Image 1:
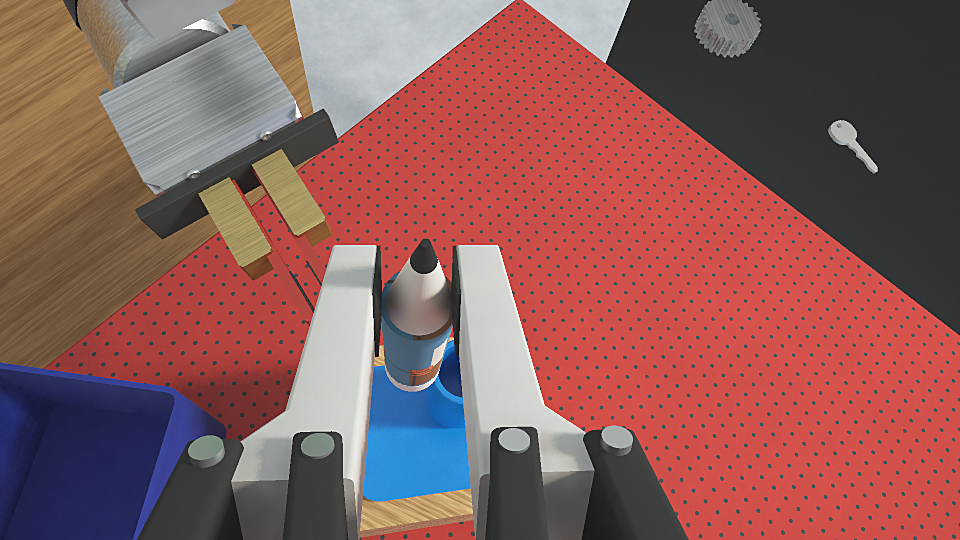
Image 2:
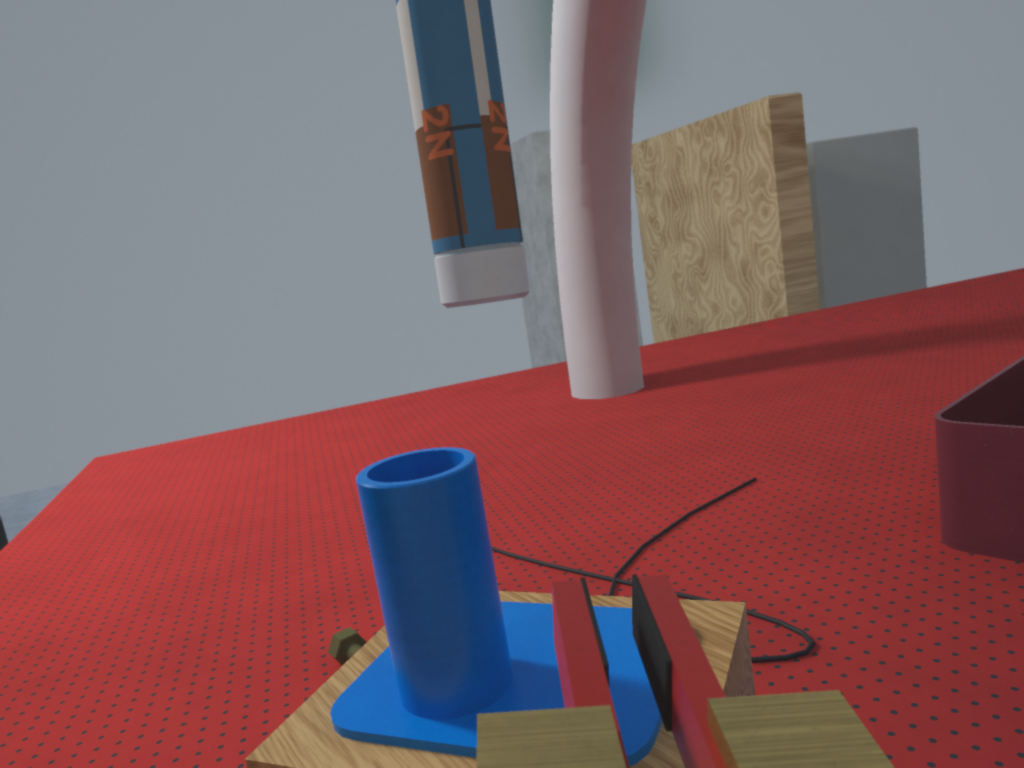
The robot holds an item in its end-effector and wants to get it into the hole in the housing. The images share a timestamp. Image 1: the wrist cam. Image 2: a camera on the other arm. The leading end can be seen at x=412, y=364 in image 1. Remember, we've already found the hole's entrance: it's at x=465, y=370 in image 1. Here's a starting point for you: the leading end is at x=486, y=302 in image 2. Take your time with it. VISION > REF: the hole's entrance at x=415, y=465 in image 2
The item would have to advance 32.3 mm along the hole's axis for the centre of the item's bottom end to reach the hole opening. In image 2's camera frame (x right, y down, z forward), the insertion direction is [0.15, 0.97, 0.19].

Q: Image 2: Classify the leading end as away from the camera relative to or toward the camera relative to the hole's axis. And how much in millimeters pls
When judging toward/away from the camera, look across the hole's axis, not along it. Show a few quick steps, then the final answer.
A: Image 2: leading end at x=486, y=302, hole at x=415, y=465
Image 1: leading end at x=412, y=364, hole at x=465, y=370
Let g be the gap along the axis, d the offset away from image 2's camera, and s the offset to the right in image 2
s ≈ 20.0 mm
In image 2 it looks 29.1 mm out along the axis: 0.96 g + 0.26 d - 0.02 s = 29.1
In image 1 it looks -17.1 mm across the axis (right is positive): 0.81 d - 0.59 s = -17.1
Solving: g = 32.5 mm, d = -6.5 mm
Final answer: toward, 6.5 mm
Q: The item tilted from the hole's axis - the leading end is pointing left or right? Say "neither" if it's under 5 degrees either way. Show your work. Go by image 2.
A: Leading end at x=486, y=302
50 mm back along its center line: x=449, y=42
If it were straight, that would be at x=443, y=38
The difference has a component of 5.8 px right
At about 5.27 px/mm, that's 5.8 / 5.27 = 1.1 mm
Its rear end leans asin(1.1 / 50) = 1° that way, so its leading end points left
Final answer: neither
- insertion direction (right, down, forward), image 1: [-0.10, 0.39, 0.92]
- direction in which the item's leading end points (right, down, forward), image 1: [-0.12, 0.33, 0.94]
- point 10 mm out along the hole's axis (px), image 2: x=407, y=420
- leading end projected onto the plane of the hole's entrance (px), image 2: x=511, y=456
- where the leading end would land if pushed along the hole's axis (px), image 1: x=412, y=387
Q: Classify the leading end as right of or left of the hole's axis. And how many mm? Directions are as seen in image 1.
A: left, 19.8 mm
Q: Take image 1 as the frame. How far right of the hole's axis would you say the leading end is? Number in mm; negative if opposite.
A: -19.8
